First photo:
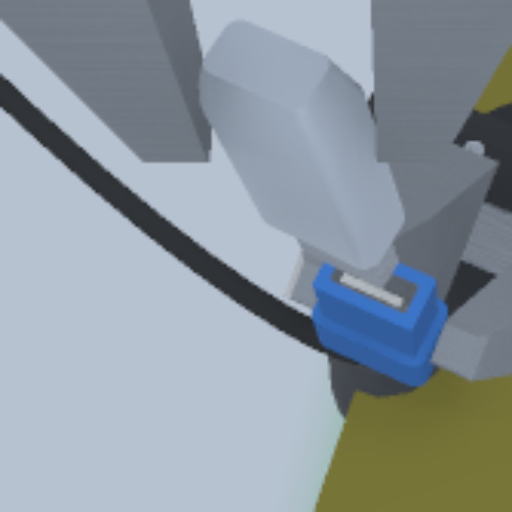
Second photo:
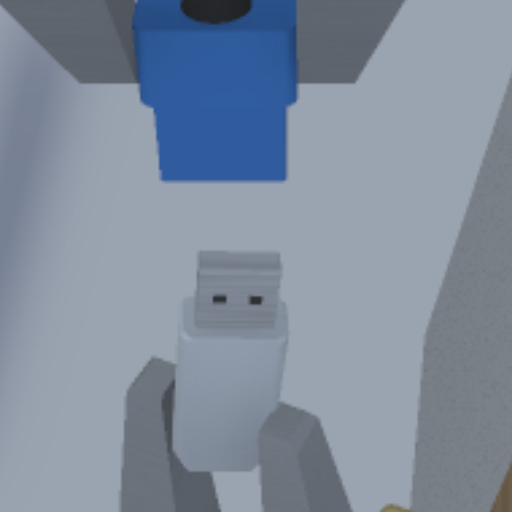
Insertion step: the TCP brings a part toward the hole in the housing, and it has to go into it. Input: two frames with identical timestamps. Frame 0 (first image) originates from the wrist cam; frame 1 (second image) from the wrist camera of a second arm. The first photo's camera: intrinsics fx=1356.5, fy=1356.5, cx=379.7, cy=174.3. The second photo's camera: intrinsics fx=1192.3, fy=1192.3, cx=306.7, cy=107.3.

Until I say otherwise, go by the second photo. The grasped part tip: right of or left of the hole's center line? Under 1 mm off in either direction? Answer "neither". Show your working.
Tip at x=240, y=261, hole at x=225, y=160
Gap along the axis ≈ 23.7 mm
Pushed straight in, it lands at x=234, y=134
Its miss has a component of 10.3 px right
Scale that way ≈ 7.6 px/mm
Offset = 10.3 / 7.6 = 1.4 mm
=> right
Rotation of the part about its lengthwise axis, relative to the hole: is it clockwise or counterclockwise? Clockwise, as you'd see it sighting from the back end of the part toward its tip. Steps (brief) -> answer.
Across its tip, its midline runs from x=198, y=260 to x=281, y=262
Matched to the hole, that would run from x=198, y=258 to x=281, y=264
So it's rolled about 4° clockwise
=> clockwise
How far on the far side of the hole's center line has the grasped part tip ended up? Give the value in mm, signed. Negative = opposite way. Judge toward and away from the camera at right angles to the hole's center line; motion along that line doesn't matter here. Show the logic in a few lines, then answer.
The second photo: tip at x=240, y=261, hole at x=225, y=160
The first photo: tip at x=350, y=256, hole at x=374, y=282
Let g be the gap along the axis, d the offset away from the second photo's camera, and s the offset to the right in the second photo
s ≈ 1.4 mm
In the second photo it looks 14.8 mm out along the axis: 0.77 g - 0.64 d = 14.8
In the first photo it looks -2.4 mm across the axis (right is positive): -0.65 d + 0.76 s = -2.4
Solving: g = 23.7 mm, d = 5.3 mm
=> +5.3
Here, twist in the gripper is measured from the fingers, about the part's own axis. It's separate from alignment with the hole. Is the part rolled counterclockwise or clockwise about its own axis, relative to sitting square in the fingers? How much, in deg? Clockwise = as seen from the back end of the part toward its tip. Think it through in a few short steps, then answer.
Across its tip, its midline runs from x=198, y=260 to x=281, y=262
Square in the fingers, that would run from x=204, y=245 to x=276, y=277
So it's rolled about 30° clockwise
=> clockwise, 30 degrees
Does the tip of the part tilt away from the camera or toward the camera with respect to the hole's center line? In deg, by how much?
toward, 1 degree
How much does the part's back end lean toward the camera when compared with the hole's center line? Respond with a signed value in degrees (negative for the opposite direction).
-1
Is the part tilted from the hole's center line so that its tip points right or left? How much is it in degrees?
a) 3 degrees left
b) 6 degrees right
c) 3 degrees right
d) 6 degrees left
b
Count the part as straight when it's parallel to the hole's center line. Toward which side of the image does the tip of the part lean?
Right
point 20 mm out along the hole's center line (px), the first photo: x=364, y=229
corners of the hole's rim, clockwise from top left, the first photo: x=343, y=252, x=419, y=285, x=405, y=314, x=329, y=280
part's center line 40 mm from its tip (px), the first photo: x=280, y=97
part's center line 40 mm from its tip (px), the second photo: x=222, y=431
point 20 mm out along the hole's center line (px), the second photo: x=231, y=269
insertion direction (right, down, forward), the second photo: [0.00, -0.79, -0.61]
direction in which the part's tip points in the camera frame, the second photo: [0.11, -0.79, -0.61]
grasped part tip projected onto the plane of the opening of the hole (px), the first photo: x=363, y=317
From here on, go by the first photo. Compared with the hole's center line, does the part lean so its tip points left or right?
right
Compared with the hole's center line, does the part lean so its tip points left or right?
right
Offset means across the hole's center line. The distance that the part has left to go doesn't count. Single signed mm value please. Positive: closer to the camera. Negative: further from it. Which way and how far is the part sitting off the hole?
4.8
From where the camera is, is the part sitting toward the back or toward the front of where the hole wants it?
front
